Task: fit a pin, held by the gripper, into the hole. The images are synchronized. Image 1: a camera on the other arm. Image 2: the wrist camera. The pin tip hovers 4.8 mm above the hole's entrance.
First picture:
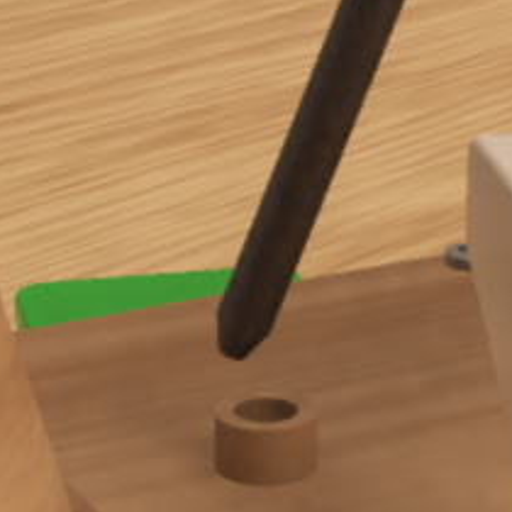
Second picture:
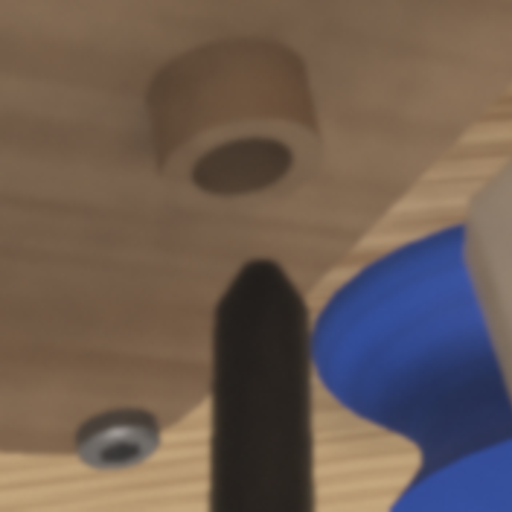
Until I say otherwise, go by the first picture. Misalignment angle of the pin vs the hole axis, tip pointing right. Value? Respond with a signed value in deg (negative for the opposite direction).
-21
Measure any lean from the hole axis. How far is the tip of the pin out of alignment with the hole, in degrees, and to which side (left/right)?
21 degrees, left
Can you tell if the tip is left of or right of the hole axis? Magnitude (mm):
left, 3.1 mm
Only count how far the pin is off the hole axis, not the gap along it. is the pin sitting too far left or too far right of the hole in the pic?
too far left
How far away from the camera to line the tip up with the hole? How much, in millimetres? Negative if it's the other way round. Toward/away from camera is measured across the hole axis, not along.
-1.7
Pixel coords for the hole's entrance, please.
[266, 410]
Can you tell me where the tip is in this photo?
[231, 353]
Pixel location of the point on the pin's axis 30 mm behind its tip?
[353, 47]
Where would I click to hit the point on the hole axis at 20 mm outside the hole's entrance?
[266, 196]
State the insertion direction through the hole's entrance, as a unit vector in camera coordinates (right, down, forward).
[-0.01, 0.95, 0.30]
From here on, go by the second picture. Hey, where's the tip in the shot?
[261, 276]
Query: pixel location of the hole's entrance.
[242, 167]
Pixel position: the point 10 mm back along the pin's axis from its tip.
[261, 415]
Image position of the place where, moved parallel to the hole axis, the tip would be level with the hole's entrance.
[246, 200]
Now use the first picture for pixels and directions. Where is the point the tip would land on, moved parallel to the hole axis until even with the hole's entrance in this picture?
[231, 403]
